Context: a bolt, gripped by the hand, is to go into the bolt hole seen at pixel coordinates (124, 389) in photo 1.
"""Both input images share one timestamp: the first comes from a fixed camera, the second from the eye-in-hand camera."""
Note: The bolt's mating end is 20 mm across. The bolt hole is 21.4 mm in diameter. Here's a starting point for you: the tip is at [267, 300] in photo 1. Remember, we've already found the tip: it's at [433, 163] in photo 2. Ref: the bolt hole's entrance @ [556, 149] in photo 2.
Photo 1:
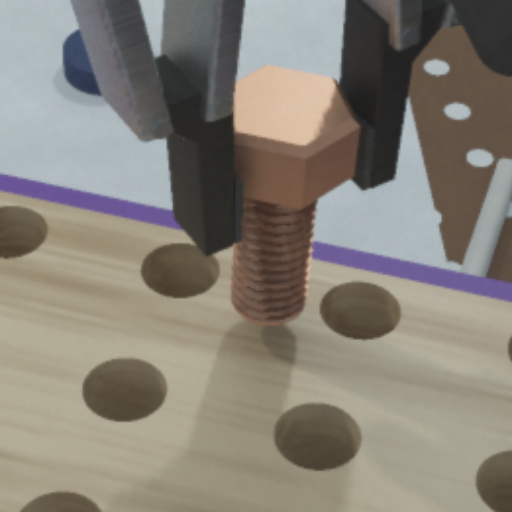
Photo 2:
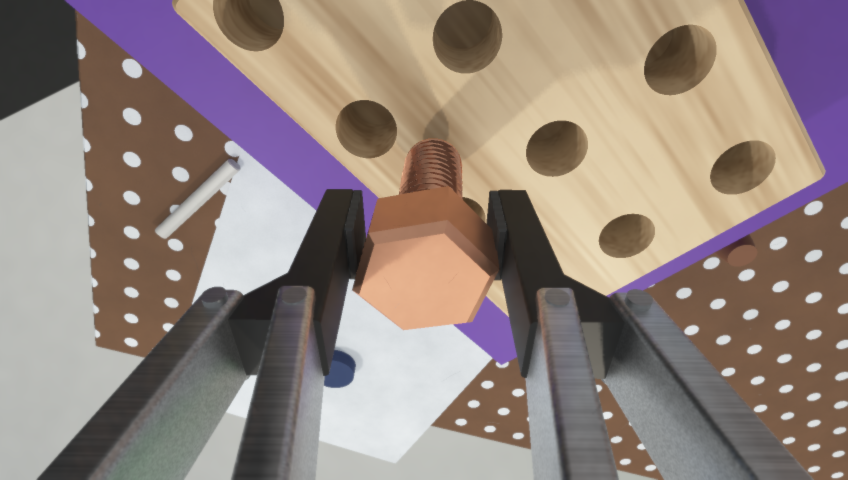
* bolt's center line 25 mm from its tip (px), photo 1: [274, 228]
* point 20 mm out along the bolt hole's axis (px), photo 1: [122, 333]
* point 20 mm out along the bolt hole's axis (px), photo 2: [570, 176]
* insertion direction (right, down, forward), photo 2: [0.03, -0.58, 0.82]
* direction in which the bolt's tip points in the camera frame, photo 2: [0.07, -0.57, 0.82]
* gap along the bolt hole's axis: 7.7 mm
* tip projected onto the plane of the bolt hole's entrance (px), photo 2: [433, 154]
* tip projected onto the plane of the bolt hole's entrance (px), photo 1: [266, 321]
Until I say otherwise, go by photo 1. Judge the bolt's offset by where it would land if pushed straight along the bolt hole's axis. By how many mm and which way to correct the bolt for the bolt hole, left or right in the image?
36.3 mm left
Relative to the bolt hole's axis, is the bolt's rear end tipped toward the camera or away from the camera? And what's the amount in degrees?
1° away
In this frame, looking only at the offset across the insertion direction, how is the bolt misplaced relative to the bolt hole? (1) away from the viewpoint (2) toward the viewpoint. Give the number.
1
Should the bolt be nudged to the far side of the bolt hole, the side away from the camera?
No
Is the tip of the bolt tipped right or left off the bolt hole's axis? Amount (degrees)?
2° left
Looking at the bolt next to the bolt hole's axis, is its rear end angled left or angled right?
right
